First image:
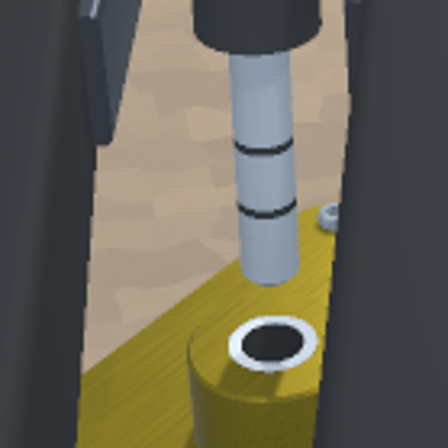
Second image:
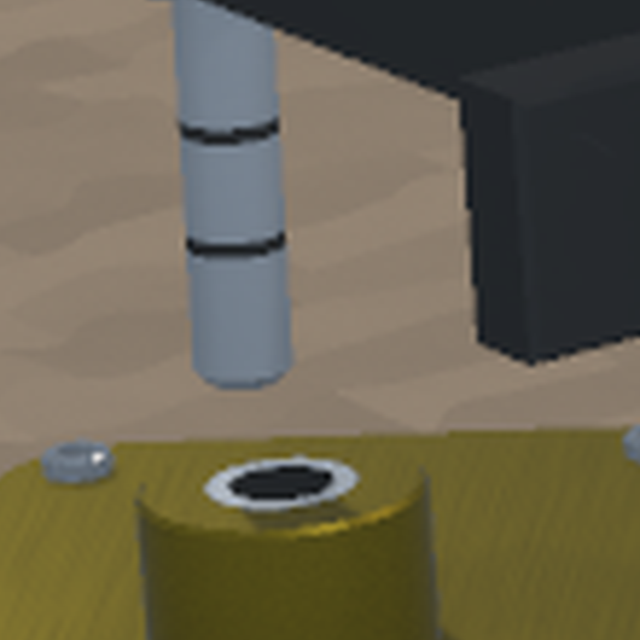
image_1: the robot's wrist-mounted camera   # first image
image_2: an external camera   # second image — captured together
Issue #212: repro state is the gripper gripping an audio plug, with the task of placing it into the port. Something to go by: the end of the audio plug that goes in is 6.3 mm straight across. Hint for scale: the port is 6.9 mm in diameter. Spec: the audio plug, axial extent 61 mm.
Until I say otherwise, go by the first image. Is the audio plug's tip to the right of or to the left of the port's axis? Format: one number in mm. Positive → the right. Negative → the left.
0.4
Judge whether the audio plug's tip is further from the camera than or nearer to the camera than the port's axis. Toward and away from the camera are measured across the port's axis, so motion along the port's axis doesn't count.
further
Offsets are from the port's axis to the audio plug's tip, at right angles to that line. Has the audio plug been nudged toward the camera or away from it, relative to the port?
Away from it
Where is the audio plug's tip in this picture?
(270, 274)
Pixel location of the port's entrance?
(272, 342)
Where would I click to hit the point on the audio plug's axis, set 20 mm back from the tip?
(262, 111)
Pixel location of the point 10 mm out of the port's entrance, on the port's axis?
(266, 263)
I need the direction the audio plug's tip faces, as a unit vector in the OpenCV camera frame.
[0.04, 0.94, 0.33]
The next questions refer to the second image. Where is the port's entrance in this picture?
(281, 483)
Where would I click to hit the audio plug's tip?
(244, 380)
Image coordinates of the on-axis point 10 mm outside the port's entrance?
(269, 333)
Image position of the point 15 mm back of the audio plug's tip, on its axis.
(230, 153)
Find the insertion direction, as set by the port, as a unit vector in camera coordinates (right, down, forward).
[0.07, 0.95, 0.29]
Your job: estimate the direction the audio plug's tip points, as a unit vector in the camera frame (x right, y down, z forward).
[0.05, 0.96, 0.28]
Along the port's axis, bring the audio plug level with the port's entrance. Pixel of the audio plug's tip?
(251, 468)
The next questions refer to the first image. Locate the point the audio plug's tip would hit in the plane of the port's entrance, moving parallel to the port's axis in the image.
(274, 320)
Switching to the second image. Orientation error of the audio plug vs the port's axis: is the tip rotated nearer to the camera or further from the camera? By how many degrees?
1 degree nearer
